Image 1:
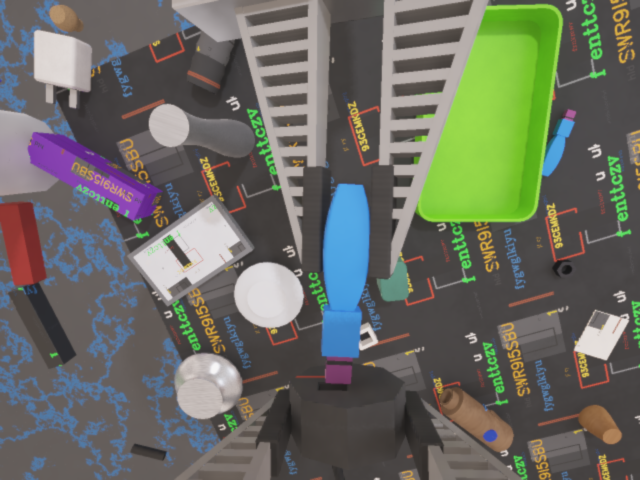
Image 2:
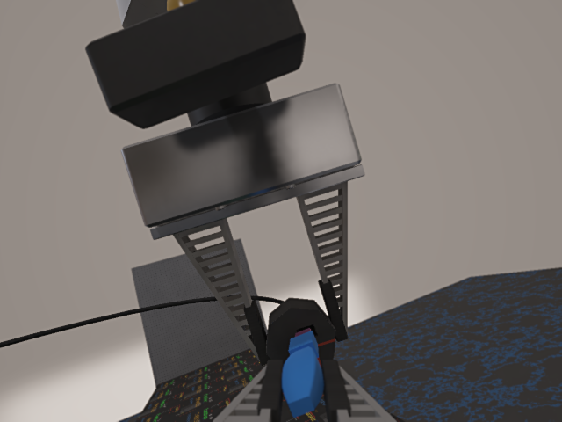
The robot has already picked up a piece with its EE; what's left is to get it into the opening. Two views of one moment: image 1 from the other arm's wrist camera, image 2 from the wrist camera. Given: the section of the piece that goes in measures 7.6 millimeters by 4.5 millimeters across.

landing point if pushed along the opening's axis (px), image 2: [303, 332]
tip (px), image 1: [337, 379]
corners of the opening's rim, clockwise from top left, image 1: [319, 382], [346, 382], [347, 390], [318, 389]
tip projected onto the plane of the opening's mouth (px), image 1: [337, 387]
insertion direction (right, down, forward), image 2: [-0.02, -0.03, 1.00]
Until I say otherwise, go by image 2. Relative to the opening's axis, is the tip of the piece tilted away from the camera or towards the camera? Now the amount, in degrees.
6 deg away
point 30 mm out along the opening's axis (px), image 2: [315, 365]
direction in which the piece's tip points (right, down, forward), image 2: [0.09, 0.05, 0.99]
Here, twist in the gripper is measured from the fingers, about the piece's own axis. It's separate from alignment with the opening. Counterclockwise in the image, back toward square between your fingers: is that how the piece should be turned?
No
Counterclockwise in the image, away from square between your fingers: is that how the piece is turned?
Yes
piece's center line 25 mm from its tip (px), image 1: [342, 299]
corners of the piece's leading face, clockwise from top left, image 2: [295, 333], [309, 327], [313, 336], [299, 341]
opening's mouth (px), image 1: [332, 386]
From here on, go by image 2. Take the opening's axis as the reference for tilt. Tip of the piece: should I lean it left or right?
Left.
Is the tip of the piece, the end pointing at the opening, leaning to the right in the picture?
Yes
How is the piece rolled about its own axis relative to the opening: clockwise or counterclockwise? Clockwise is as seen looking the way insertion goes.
counterclockwise
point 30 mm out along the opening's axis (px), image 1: [331, 288]
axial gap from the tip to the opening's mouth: 2.1 mm
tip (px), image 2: [304, 334]
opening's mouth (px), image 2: [307, 332]
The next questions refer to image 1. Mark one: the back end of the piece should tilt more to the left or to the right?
left
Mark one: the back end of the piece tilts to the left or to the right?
right
